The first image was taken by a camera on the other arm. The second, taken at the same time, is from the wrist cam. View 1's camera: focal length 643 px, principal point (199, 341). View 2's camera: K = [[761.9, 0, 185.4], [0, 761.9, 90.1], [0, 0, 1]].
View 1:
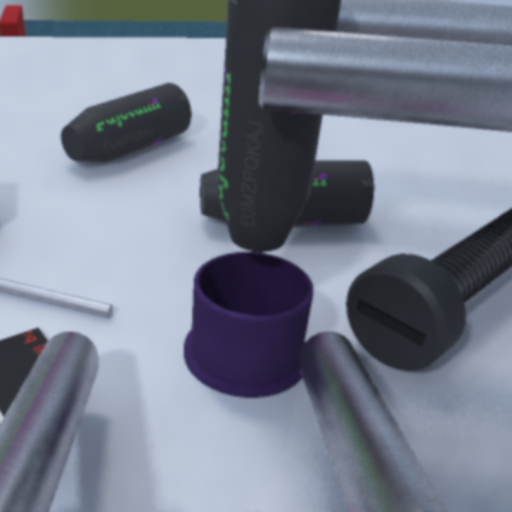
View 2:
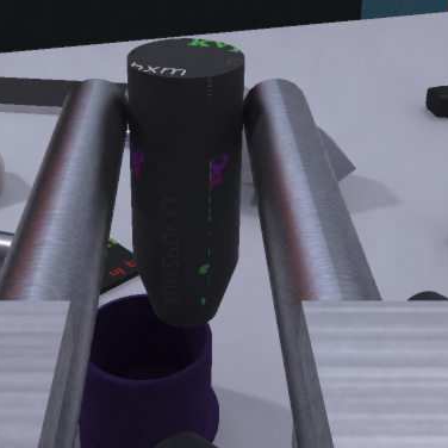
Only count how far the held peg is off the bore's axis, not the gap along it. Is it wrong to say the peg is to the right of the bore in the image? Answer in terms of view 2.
No
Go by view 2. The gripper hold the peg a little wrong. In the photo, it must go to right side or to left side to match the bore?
Left side
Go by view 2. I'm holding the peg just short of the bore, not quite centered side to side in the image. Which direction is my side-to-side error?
Rightward.
